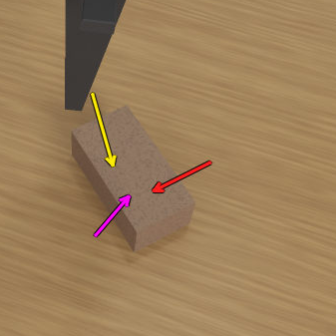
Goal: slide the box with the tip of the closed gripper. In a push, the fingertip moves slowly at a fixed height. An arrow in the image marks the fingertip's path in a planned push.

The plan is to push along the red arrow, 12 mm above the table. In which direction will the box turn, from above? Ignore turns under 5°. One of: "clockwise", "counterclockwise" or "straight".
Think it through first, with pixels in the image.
The push goes from (210, 162) to (154, 190).
In the image, it goes mostly left.
The center of mass is at (130, 177).
The push's line passes below the center of mass.
Pushing left, below the center of mass, turns it clockwise.
Answer: clockwise
